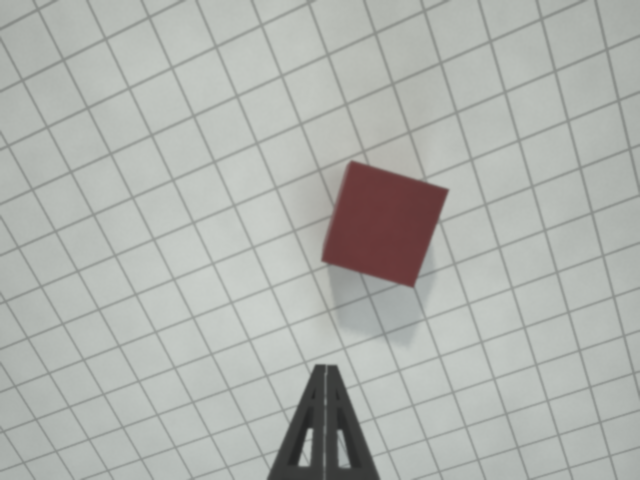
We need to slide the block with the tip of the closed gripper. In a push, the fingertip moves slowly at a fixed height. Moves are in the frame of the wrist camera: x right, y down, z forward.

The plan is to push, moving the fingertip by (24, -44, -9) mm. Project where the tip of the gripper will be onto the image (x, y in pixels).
(396, 253)

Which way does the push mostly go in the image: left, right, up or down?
up

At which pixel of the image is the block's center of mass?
(376, 221)

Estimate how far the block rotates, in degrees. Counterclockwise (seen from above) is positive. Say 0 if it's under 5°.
21
